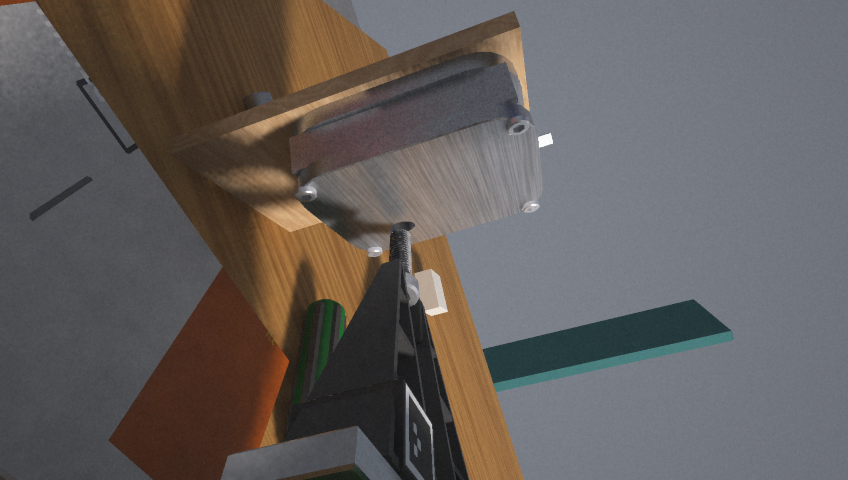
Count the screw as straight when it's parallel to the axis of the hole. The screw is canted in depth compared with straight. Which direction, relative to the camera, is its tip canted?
Away from the camera
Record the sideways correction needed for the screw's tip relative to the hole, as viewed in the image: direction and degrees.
Left, 6°
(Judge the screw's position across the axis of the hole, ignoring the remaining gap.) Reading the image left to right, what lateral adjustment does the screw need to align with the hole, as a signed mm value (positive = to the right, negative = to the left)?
+1.4 mm
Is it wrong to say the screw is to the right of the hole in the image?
Yes
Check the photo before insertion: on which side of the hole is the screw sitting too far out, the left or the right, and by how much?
The left, 1.4 mm
